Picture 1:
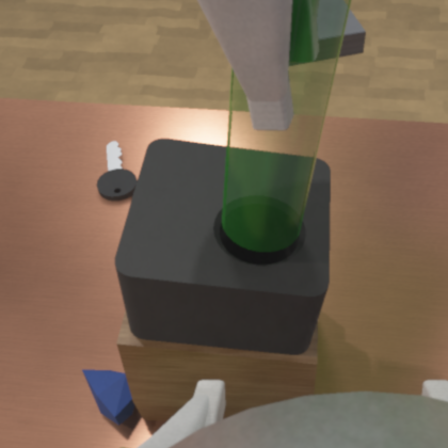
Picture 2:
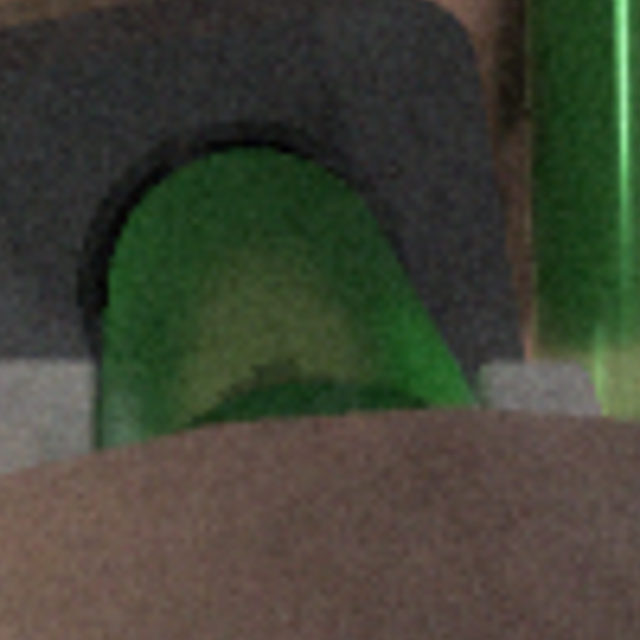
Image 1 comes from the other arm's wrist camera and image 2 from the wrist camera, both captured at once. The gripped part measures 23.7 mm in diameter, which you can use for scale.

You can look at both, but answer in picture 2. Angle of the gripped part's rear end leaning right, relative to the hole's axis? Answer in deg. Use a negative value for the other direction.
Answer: -4

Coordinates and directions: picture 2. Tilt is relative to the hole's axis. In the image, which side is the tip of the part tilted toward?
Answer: Right

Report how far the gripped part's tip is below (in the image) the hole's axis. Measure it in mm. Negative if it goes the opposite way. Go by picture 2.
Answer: -0.2
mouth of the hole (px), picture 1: (260, 229)
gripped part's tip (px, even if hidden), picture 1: (261, 224)
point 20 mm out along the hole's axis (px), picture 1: (265, 181)
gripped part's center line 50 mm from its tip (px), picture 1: (283, 69)
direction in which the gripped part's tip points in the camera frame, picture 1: [-0.14, 0.61, 0.78]
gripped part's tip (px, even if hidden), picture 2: (250, 288)
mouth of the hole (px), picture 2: (243, 284)
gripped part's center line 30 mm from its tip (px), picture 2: (271, 379)
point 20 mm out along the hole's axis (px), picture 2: (276, 341)
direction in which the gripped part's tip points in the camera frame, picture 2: [0.00, -0.10, 1.00]
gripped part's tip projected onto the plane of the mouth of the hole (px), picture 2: (247, 282)
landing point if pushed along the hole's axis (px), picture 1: (260, 230)

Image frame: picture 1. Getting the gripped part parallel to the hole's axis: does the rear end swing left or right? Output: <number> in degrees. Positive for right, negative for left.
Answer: -1
